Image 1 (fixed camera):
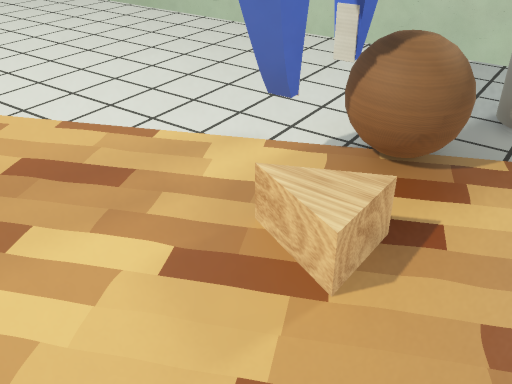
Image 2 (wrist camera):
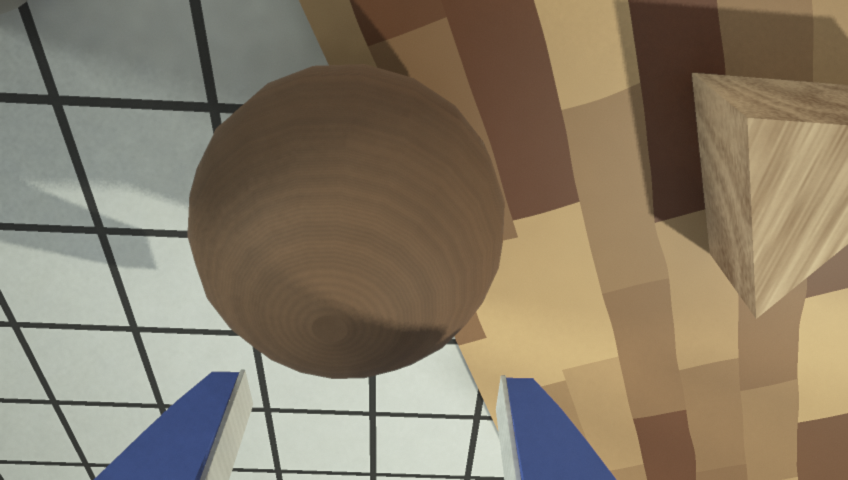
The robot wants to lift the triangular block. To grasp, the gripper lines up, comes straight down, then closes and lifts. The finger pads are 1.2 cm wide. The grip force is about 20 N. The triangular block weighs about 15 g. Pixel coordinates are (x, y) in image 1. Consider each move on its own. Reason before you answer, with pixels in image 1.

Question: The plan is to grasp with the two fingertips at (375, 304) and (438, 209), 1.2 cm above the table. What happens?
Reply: Way in: clear.
Between the pads: nothing. They close 0.9 cm to the side of it.
Answer: The fingers miss it, and close on air.

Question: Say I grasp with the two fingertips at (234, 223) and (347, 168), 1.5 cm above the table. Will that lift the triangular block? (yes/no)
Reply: Way in: clear.
The fingers overlap it by 1.0 cm from their tips.
Width at the pads: 1.9 cm
Once gripped, the pads press on it about 25° from head-on.
Weight: about 15 g
Center of mass: (325, 218), 1.6 cm horizontally from the middle of where it's gripped
The pads can hold that.
Answer: yes

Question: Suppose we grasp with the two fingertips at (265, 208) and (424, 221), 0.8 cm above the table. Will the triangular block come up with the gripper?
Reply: Way in: a finger hits the triangular block at (264, 164).
Answer: No.

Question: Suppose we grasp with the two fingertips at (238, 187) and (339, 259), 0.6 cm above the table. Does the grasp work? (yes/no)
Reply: Way in: a finger hits the triangular block at (359, 208).
Answer: no
